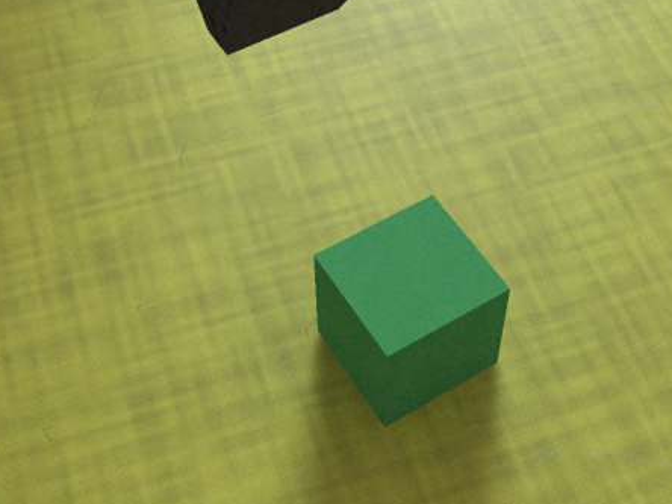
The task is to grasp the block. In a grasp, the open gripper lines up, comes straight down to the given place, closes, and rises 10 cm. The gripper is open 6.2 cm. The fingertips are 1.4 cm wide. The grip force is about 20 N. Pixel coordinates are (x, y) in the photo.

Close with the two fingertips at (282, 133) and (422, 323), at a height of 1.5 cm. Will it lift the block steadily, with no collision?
No
